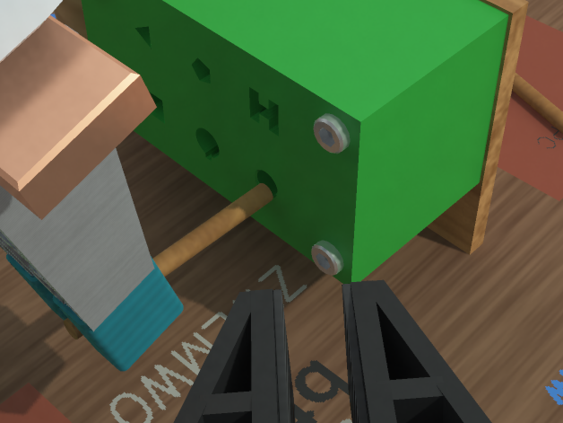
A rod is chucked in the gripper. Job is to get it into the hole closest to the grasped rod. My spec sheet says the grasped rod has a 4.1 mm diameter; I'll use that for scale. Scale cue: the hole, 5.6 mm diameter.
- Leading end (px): (265, 192)
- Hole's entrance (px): (265, 183)
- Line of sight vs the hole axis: 61°
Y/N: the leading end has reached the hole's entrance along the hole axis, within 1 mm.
Yes
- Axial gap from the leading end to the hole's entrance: 0 mm
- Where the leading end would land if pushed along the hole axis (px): (266, 191)
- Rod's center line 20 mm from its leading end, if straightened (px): (189, 246)
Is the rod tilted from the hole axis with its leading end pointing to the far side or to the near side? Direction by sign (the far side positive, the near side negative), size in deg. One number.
0
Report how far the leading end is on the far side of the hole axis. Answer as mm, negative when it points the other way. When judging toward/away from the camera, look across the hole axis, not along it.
+2
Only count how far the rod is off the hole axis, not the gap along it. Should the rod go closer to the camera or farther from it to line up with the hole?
Closer
